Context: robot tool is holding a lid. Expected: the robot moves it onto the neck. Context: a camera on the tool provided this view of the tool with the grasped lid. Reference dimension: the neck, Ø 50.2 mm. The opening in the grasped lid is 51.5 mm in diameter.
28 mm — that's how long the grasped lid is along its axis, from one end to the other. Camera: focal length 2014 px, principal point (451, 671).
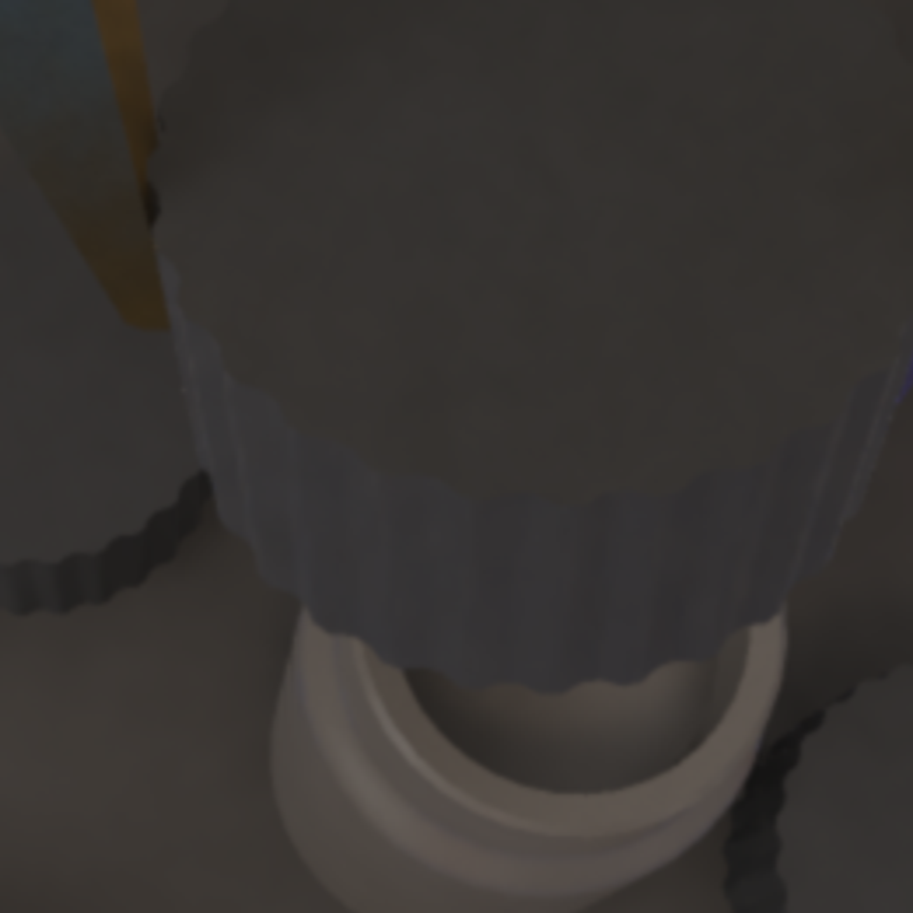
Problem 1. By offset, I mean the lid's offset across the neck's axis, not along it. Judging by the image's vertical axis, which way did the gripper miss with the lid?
Up

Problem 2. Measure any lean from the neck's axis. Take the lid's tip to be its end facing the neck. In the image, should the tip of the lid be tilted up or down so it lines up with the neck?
up

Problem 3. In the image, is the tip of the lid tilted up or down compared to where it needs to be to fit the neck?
down

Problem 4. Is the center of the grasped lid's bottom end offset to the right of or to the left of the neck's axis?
left
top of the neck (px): (572, 613)
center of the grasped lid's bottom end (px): (534, 386)
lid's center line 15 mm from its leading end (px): (542, 275)
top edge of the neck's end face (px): (569, 411)
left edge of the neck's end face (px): (359, 606)
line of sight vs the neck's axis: 18 degrees
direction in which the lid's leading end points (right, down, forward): [0.00, 0.44, 0.90]
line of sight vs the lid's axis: 35 degrees
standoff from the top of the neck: 59 mm
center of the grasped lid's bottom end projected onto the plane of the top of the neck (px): (441, 574)
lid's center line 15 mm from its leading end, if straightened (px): (569, 316)
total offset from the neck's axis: 15 mm
